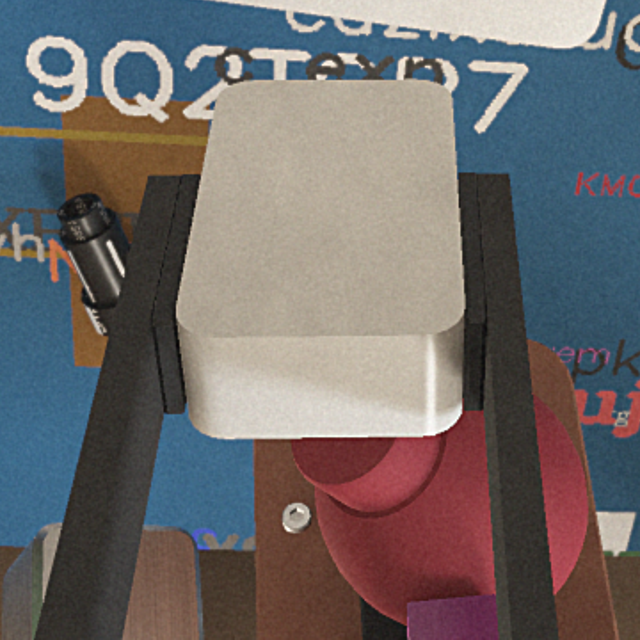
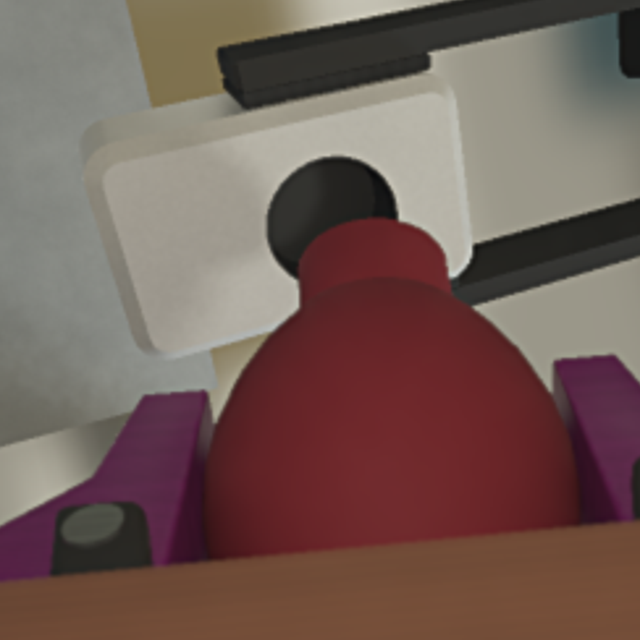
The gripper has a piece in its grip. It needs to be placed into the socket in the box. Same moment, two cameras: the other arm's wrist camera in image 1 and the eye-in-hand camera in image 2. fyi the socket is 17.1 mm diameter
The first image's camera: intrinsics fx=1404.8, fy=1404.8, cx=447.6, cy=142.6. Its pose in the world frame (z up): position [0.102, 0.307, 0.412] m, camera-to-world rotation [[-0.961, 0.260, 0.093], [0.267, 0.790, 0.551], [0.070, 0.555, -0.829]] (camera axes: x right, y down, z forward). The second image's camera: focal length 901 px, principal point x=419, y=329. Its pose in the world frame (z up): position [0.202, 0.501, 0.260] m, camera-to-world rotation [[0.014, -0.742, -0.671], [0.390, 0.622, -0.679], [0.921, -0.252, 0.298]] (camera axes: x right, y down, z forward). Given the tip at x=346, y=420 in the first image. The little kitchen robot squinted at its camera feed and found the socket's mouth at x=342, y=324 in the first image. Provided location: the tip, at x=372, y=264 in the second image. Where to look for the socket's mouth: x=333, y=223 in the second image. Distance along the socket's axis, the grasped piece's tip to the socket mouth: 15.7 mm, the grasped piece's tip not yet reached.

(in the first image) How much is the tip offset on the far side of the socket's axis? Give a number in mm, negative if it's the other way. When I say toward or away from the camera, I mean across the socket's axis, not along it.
0
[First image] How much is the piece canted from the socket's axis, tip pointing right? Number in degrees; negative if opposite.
-30.2
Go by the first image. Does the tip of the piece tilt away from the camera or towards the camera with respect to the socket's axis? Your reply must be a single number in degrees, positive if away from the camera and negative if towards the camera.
-17.7
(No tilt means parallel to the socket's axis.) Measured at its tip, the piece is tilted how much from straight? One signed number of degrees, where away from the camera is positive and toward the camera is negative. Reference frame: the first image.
-17.7°
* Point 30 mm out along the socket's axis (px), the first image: x=349, y=500
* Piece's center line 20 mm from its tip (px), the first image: x=424, y=476
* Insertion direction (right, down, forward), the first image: [0.01, -0.82, -0.57]
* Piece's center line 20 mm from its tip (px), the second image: x=385, y=420
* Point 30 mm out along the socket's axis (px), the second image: x=419, y=311
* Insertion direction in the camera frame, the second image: [-0.37, -0.39, 0.84]
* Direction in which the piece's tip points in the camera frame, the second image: [-0.10, -0.83, 0.55]
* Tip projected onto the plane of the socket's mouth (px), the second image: x=333, y=223
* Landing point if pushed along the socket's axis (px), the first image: x=342, y=324
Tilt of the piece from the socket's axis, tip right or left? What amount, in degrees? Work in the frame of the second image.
12.7° right
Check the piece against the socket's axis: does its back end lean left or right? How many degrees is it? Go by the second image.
12.7° left
